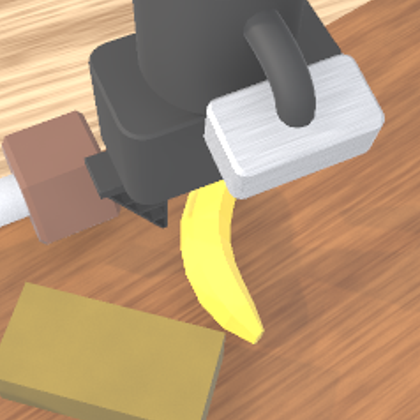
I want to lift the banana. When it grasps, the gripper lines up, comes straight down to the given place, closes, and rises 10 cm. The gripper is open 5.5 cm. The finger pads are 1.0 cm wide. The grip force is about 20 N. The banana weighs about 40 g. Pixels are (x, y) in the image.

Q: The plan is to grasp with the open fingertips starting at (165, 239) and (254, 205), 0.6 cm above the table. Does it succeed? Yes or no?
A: Yes
